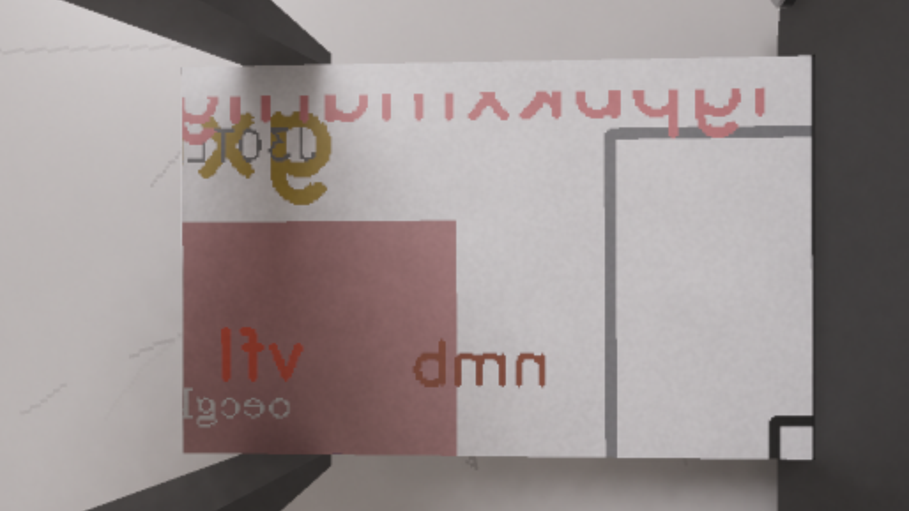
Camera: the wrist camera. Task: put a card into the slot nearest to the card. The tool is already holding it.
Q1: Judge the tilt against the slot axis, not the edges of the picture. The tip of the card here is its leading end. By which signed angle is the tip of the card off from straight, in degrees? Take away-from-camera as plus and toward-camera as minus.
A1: -3°
